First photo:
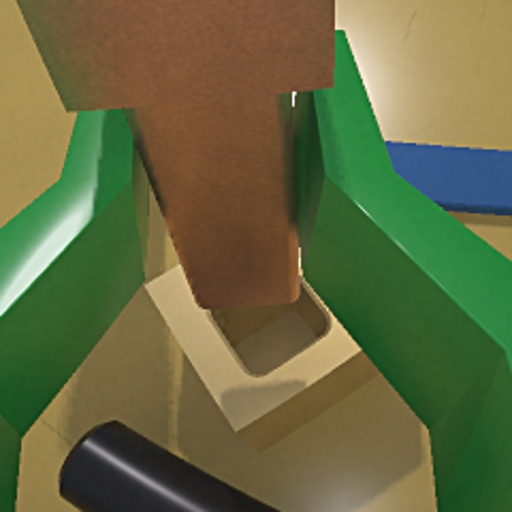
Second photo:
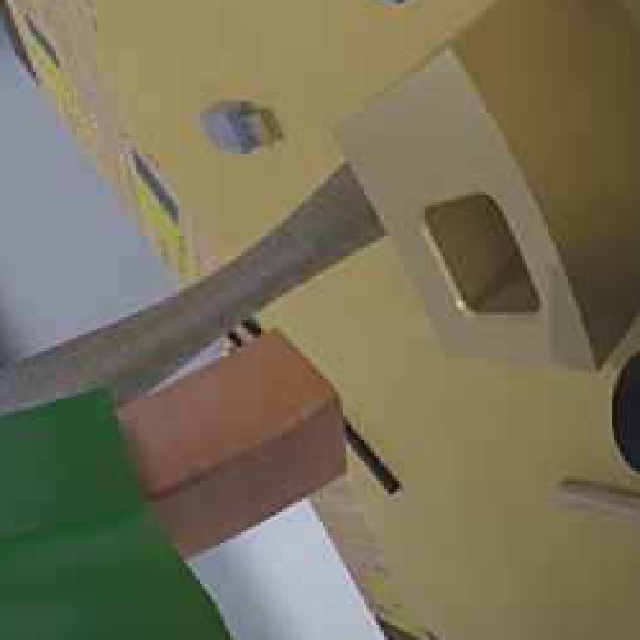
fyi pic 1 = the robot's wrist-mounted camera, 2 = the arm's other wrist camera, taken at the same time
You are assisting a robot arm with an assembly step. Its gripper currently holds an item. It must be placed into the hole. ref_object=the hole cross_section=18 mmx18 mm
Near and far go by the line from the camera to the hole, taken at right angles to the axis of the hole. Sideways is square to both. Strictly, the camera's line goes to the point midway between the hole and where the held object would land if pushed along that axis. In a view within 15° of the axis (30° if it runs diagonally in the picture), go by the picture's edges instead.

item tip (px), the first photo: (245, 259)
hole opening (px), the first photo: (268, 316)
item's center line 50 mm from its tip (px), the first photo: (205, 53)
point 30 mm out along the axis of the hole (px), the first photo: (247, 262)
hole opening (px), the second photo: (477, 261)
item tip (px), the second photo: (311, 400)
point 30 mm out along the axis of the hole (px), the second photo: (312, 401)
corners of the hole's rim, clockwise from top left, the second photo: (415, 213), (489, 192), (543, 317), (464, 316)
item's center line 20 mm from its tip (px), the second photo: (163, 480)
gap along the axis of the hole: 29.9 mm
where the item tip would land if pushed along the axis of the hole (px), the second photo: (475, 262)
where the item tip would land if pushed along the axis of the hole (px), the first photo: (266, 314)

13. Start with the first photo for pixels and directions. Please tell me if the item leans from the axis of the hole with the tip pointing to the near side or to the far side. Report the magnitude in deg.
near side, 1°

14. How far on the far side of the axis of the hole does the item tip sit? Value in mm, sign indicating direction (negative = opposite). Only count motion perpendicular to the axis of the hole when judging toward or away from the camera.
0.5

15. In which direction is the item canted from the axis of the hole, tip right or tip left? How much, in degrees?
left, 4°

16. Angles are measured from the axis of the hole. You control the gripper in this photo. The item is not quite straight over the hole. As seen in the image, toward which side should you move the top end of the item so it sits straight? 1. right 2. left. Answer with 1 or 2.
2

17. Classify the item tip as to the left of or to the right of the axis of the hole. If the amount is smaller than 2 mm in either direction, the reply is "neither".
neither

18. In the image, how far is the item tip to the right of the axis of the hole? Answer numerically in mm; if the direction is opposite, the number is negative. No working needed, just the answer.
-0.1

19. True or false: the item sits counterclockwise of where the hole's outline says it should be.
False.

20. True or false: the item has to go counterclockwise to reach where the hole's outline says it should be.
True.
